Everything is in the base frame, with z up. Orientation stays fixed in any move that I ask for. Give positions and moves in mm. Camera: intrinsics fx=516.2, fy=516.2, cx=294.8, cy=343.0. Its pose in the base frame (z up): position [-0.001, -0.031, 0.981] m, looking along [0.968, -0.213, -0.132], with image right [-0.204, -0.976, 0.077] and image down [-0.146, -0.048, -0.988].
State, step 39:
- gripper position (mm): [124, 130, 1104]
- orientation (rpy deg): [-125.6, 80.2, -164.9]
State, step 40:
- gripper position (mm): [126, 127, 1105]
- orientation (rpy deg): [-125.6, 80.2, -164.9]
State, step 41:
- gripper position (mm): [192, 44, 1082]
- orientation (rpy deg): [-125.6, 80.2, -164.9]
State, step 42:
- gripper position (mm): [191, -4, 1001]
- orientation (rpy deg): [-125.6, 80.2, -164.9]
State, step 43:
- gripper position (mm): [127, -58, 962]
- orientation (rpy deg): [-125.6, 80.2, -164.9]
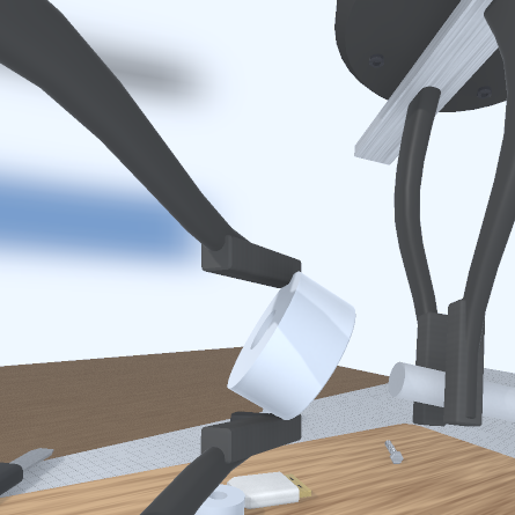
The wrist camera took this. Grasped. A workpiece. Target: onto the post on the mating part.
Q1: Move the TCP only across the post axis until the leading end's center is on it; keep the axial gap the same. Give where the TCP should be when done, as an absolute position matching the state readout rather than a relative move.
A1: [132, -58, 961]
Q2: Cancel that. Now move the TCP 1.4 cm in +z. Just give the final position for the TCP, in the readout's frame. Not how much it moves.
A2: [127, -58, 976]
